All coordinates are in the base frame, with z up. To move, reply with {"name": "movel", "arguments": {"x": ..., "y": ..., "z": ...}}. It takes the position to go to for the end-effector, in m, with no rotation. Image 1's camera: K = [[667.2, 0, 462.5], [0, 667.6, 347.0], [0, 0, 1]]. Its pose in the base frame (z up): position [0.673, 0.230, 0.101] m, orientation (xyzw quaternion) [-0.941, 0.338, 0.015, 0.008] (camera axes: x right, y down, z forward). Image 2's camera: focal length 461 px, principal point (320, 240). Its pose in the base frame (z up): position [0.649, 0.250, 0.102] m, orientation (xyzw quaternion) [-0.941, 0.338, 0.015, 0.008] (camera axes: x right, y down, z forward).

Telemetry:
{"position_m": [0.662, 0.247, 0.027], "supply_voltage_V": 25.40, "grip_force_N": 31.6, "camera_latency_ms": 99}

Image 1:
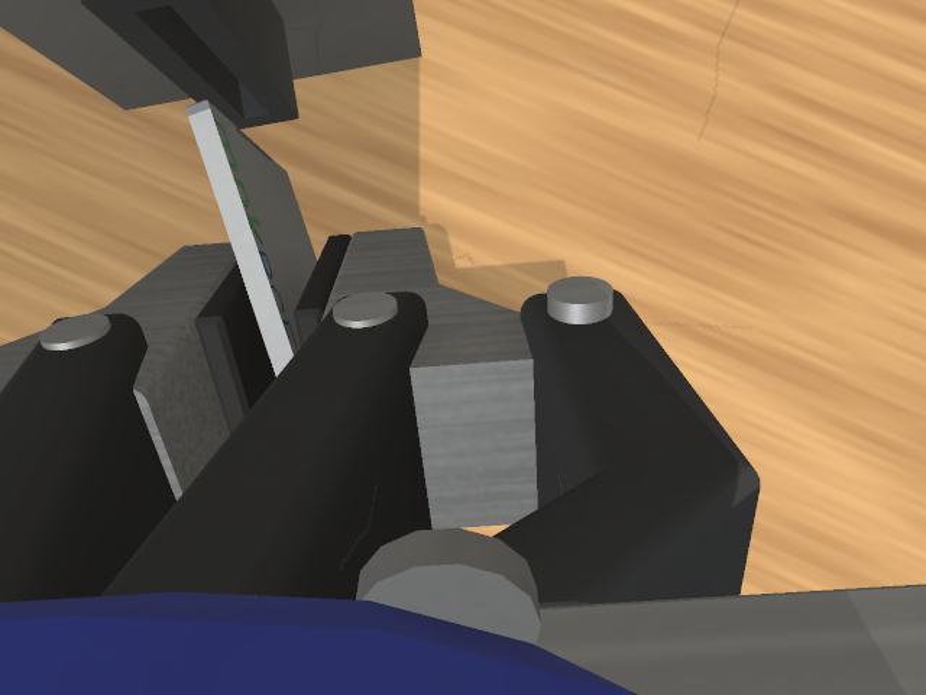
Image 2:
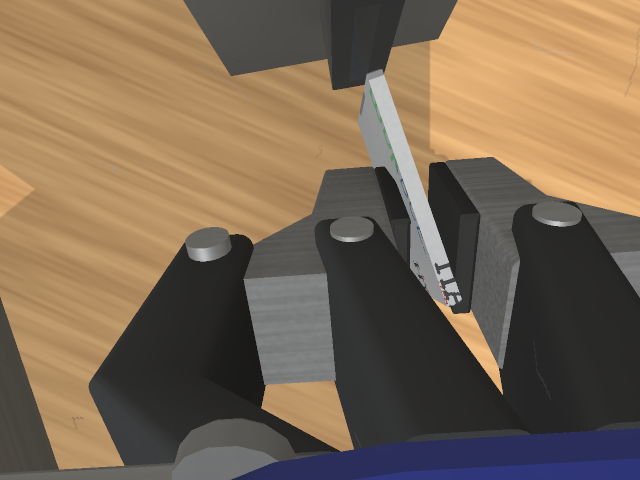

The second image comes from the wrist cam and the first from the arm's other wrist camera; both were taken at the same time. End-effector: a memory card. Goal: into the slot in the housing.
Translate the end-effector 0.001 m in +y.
{"name": "movel", "arguments": {"x": 0.662, "y": 0.248, "z": 0.027}}
